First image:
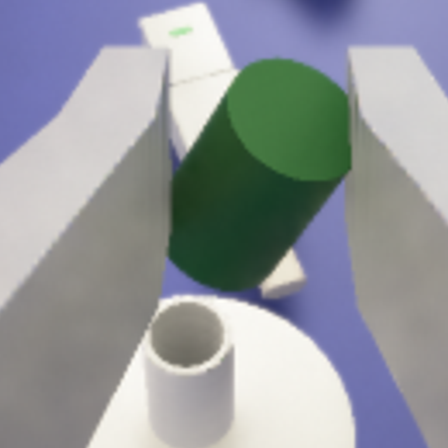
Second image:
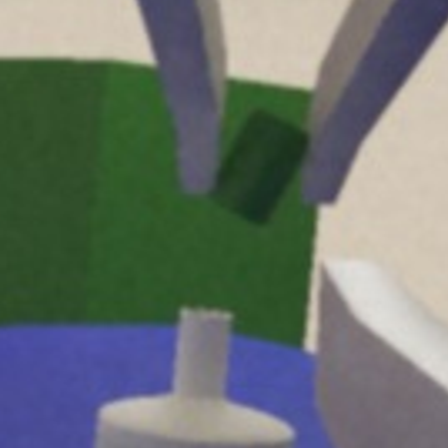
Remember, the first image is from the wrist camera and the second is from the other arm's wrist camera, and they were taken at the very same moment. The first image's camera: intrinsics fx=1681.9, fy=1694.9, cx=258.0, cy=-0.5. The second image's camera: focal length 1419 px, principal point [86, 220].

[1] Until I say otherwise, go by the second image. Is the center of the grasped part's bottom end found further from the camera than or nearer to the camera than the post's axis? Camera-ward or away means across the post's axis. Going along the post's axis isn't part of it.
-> nearer

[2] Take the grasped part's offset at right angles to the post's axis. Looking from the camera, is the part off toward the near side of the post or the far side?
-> Near side

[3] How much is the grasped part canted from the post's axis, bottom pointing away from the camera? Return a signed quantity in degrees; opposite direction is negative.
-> +1

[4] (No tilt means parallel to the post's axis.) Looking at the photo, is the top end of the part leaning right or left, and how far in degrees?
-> Right, 22°

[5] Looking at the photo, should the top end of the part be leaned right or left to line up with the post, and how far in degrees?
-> Left, 22°
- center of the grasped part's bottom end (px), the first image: [217, 232]
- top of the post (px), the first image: [187, 334]
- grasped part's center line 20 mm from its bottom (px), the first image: [291, 124]
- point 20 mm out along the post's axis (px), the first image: [181, 231]
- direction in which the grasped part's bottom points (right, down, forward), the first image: [-0.38, 0.62, 0.69]
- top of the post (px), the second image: [206, 312]
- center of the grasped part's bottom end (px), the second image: [235, 212]
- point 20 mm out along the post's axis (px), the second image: [215, 216]
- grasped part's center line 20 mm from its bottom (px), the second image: [281, 126]
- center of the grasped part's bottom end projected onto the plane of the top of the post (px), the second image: [225, 315]
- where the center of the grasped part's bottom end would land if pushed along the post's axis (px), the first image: [221, 342]
